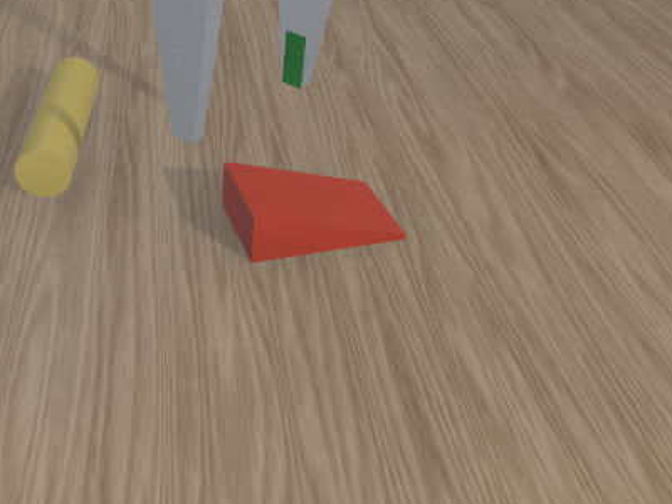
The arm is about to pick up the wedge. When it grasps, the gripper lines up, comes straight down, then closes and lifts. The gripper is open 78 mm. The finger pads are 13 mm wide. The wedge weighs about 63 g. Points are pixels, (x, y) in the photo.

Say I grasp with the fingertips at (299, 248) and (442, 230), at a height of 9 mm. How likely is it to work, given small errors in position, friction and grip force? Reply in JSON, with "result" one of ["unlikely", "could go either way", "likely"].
{"result": "unlikely"}
